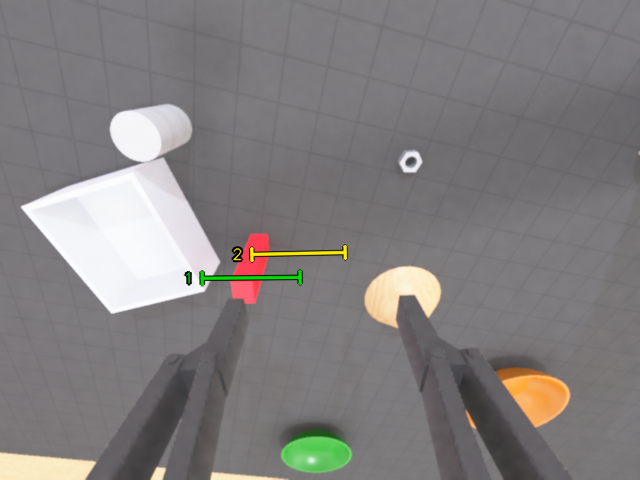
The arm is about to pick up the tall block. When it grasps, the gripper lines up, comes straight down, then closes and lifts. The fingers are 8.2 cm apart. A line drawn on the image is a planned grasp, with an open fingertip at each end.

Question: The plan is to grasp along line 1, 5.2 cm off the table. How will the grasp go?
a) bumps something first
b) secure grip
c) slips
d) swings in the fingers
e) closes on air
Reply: b
